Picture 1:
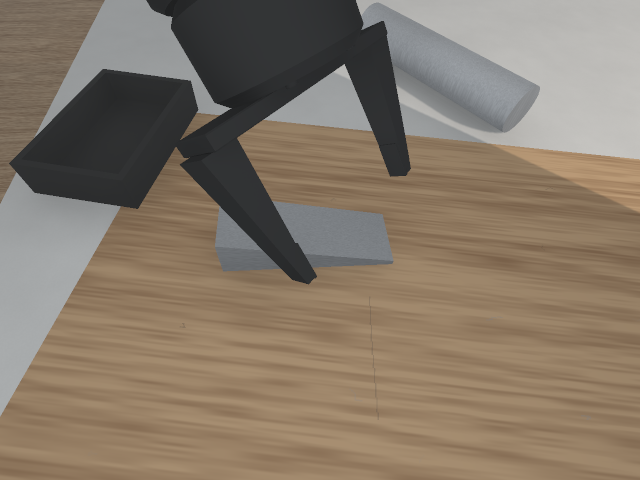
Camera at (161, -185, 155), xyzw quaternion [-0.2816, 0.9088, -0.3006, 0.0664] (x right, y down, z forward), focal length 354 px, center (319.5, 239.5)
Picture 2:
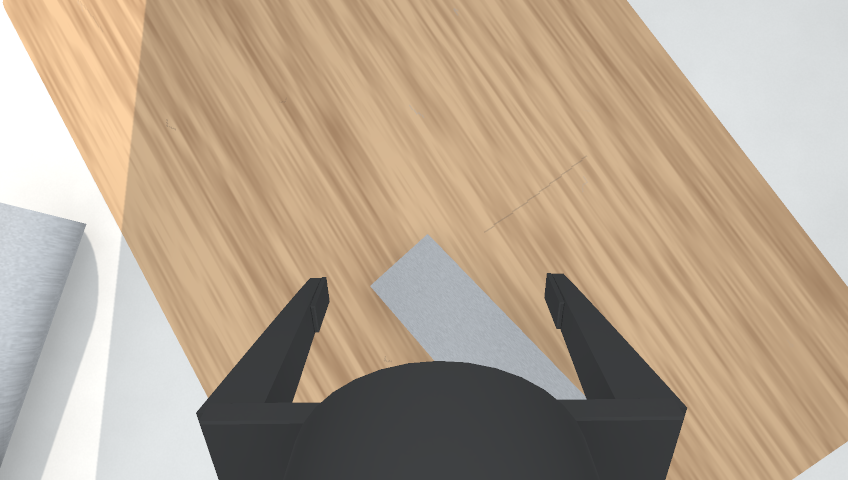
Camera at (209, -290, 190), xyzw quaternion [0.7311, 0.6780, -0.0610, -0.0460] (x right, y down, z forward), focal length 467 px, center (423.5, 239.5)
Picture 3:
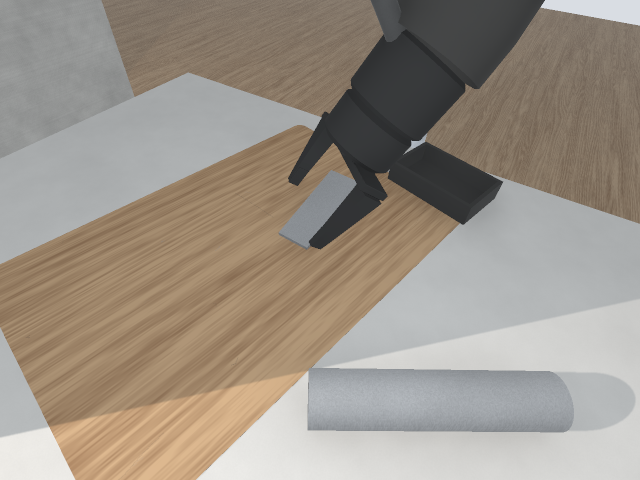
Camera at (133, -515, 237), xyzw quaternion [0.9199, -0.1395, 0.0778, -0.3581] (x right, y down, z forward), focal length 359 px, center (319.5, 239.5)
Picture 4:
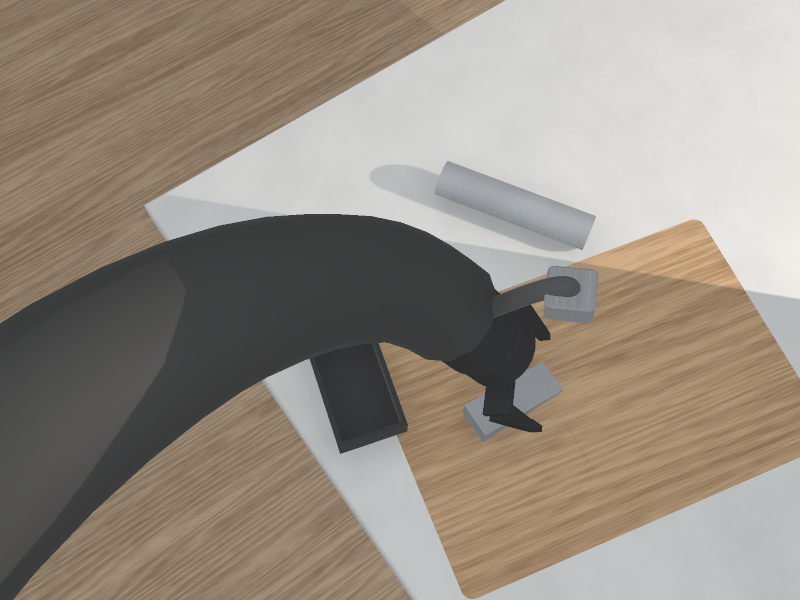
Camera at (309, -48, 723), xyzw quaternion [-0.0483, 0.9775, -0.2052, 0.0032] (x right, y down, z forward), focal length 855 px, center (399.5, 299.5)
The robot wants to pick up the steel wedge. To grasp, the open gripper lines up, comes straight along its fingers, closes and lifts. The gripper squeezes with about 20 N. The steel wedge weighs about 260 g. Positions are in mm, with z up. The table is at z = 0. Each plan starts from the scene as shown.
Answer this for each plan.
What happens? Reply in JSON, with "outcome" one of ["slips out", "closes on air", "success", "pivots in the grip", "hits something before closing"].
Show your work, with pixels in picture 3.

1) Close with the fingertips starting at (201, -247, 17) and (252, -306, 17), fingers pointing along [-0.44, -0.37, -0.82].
Open fingertips: (290, 185) and (362, 216)
Their height above the table: 17 mm
Way in: clear.
The fingers overlap it by 1 mm from their tips.
They meet a corner or a slope.
That's too steep for friction to hold.
Answer: {"outcome": "slips out"}

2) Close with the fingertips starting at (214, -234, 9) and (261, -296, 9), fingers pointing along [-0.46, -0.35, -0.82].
Open fingertips: (299, 182) and (366, 213)
Their height above the table: 9 mm
Way in: clear.
The fingers overlap it by 17 mm from their tips.
Width at the pads: 30 mm
Once gripped, the pads press on it head-on.
Weight: about 260 g
Center of mass: (326, 203)
The pads can hold that.
Answer: {"outcome": "success"}
